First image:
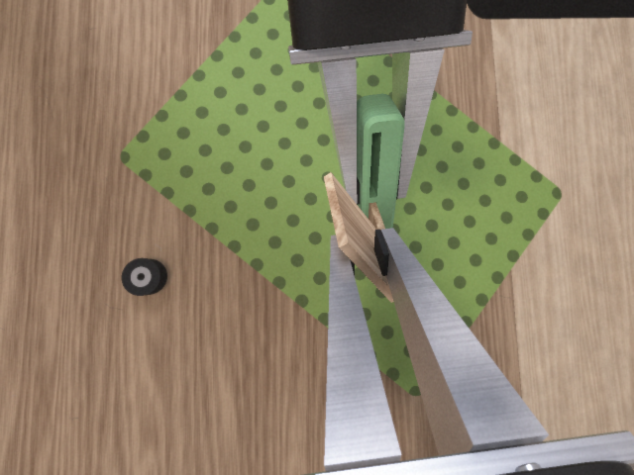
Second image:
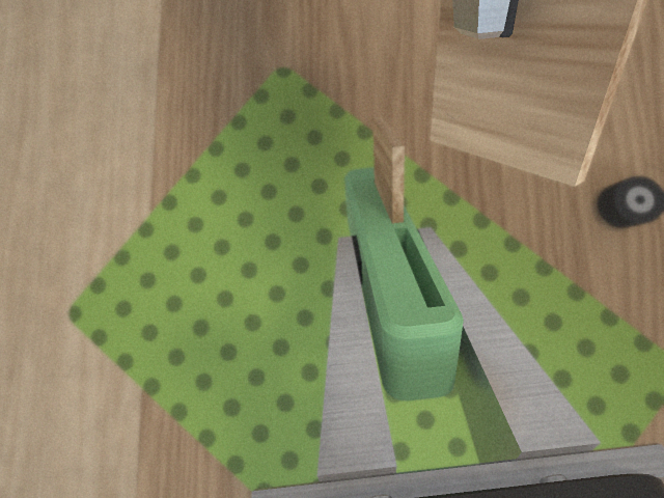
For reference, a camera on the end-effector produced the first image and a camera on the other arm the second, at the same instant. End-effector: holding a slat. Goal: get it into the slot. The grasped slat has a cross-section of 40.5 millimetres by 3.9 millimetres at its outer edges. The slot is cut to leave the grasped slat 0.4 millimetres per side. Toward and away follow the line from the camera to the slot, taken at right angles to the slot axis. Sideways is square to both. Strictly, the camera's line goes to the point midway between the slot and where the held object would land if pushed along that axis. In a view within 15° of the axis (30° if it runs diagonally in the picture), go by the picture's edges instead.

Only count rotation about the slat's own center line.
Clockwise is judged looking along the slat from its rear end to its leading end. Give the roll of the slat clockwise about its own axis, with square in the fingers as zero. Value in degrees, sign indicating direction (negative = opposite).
-31
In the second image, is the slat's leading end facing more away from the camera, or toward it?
away
